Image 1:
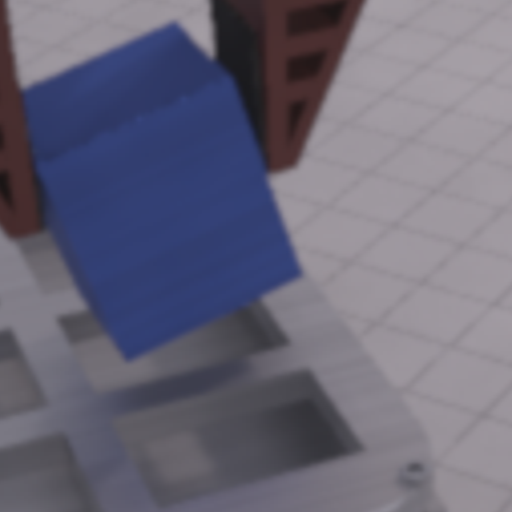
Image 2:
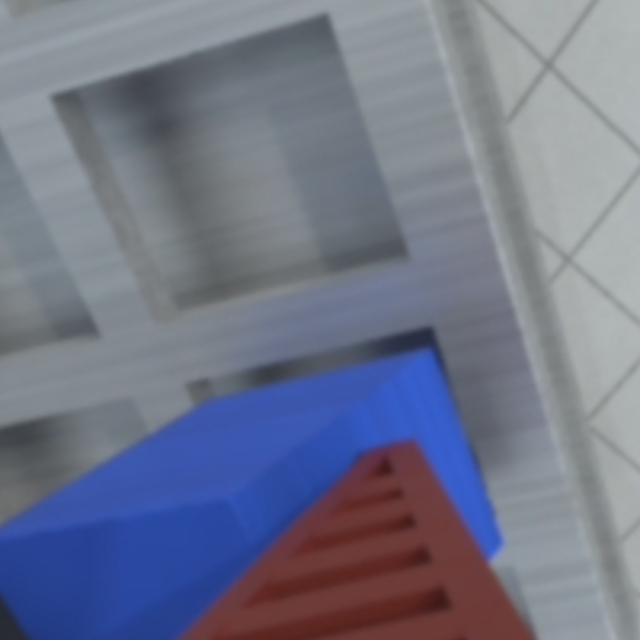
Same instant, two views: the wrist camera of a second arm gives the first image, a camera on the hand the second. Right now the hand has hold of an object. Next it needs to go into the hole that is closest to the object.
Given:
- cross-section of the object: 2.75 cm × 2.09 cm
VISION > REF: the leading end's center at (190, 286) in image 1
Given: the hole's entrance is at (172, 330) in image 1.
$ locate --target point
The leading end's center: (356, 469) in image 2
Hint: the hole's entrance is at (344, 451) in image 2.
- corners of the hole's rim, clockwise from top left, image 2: (183, 383), (432, 324), (496, 516), (267, 561)
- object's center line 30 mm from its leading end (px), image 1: (115, 106)
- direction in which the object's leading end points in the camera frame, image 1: [0.20, 0.72, 0.67]
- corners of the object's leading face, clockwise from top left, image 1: (79, 296), (249, 214), (304, 276), (127, 364)

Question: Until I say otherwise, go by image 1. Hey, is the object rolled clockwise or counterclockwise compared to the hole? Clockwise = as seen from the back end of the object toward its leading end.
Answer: counterclockwise

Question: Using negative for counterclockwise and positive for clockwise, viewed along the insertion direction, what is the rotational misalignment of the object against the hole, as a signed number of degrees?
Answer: -3°
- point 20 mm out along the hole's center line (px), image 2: (282, 532)
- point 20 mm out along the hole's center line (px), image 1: (155, 208)
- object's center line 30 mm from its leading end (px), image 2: (177, 621)
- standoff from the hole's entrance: 6.6 mm

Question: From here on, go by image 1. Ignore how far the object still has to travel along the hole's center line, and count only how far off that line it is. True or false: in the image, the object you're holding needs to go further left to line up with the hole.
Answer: True
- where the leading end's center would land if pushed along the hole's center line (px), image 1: (195, 325)

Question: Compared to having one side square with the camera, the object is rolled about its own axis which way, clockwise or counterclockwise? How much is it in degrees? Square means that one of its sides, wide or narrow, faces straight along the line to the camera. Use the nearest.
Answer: counterclockwise, 9°
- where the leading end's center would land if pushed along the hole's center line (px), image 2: (373, 446)

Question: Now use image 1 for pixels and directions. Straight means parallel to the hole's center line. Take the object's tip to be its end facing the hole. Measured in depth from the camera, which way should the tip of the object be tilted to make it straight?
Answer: Toward the camera

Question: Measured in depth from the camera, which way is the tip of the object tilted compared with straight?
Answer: Away from the camera

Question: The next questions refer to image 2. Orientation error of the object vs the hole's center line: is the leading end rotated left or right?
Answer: right
